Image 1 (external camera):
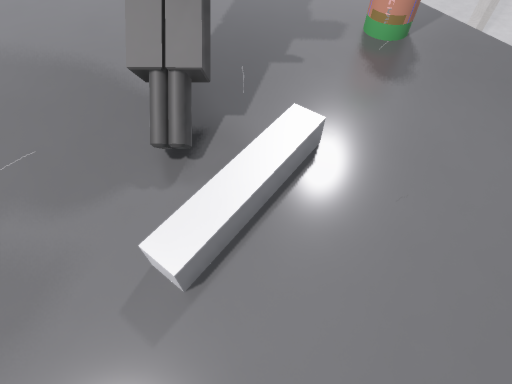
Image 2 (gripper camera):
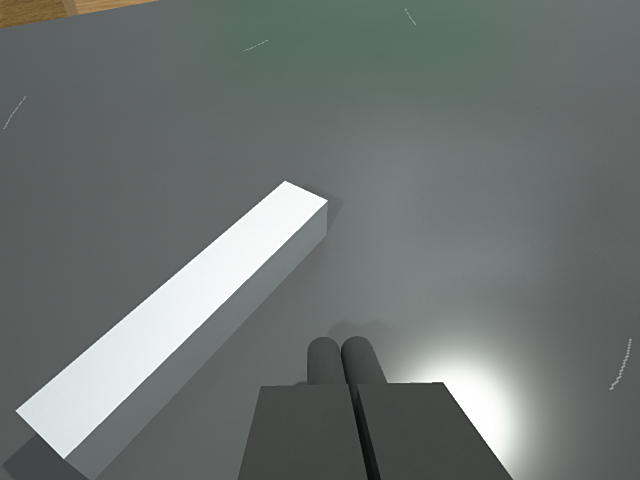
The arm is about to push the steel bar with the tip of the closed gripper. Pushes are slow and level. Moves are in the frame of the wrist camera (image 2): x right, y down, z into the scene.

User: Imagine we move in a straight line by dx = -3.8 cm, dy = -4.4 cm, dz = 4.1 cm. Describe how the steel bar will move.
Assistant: It slides, and turns counterclockwise by about 25° (seen from above).
